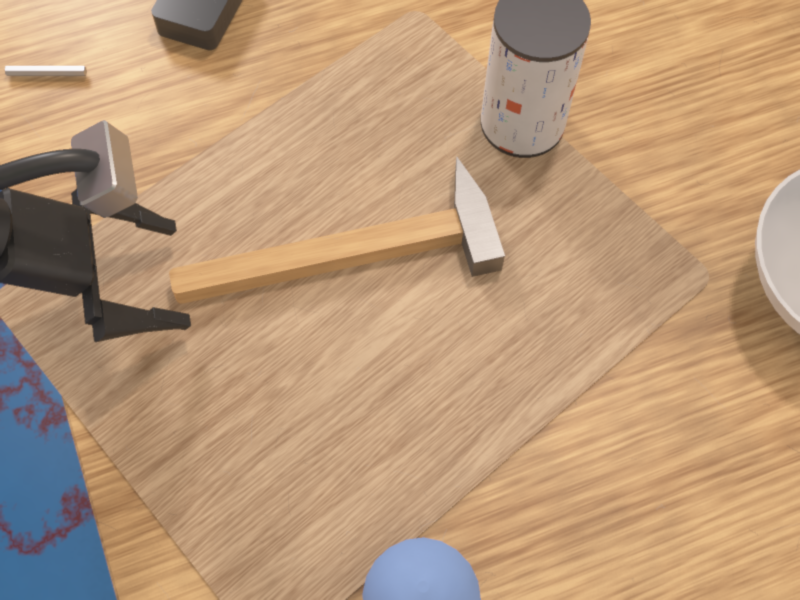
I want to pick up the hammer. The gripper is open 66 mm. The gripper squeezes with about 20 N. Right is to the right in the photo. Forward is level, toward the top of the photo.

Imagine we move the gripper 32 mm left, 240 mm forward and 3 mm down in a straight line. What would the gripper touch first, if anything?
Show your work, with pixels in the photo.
Path of the gripper's tip: (180, 274) to (167, 10)
Height above the table: 21 mm to 18 mm
After 185 mm, a finger hits the bar of soap at (164, 21).
Answer: The bar of soap
